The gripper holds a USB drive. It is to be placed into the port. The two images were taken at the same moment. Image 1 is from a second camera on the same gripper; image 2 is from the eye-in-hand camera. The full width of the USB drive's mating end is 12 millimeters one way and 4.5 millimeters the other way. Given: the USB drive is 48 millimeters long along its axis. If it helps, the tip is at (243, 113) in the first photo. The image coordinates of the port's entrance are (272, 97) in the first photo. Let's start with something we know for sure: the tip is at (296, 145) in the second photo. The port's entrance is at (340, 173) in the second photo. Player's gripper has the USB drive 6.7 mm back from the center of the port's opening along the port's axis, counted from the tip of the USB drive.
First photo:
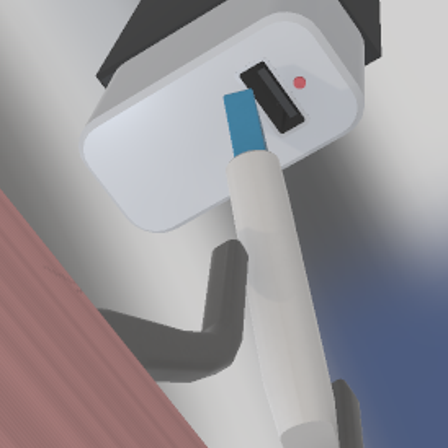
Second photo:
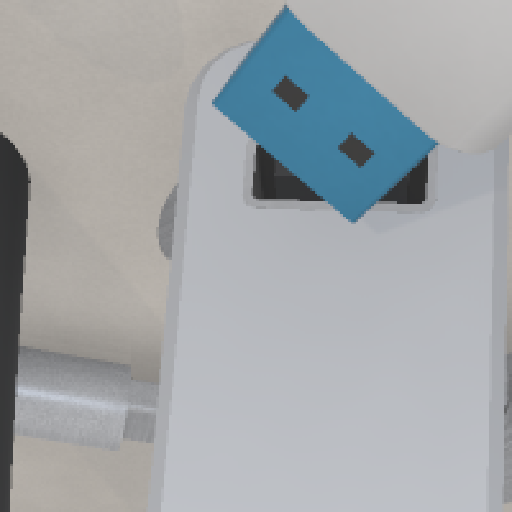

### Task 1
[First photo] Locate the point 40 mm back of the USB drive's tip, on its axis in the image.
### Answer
(297, 378)
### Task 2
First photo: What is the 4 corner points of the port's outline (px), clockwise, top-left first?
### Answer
(237, 74), (263, 60), (306, 120), (281, 134)
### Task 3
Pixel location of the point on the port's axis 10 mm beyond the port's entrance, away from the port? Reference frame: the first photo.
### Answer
(266, 128)
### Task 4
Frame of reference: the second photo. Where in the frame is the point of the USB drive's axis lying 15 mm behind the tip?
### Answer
(416, 14)
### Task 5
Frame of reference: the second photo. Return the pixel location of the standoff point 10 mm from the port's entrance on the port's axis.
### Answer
(335, 77)
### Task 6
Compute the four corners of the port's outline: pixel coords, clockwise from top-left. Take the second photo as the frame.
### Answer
(256, 142), (428, 146), (426, 204), (251, 199)
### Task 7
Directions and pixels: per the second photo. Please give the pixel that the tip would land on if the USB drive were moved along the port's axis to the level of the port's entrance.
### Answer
(302, 205)
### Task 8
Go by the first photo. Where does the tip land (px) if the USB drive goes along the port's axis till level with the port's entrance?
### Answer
(248, 93)
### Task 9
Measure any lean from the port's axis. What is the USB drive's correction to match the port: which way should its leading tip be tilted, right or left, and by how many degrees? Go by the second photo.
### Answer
Right, 31 degrees
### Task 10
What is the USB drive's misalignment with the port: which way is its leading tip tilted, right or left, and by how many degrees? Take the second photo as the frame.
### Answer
Left, 31 degrees
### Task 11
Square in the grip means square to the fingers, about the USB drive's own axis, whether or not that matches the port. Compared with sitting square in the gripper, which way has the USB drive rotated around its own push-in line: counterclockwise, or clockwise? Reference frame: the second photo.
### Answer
It has rotated clockwise, by 25 degrees.
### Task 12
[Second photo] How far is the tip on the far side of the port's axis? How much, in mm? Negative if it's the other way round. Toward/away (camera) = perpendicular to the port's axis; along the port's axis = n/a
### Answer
-3
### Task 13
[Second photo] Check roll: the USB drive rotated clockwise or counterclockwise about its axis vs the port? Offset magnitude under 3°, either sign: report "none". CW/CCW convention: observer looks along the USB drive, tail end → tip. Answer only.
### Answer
Clockwise
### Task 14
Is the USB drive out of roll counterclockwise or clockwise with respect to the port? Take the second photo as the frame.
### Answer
Clockwise
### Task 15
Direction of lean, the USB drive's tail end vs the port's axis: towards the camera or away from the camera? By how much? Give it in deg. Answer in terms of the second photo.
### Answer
Towards, 6°
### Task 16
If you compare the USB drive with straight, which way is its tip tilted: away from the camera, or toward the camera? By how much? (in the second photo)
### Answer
Away from the camera, 6 degrees
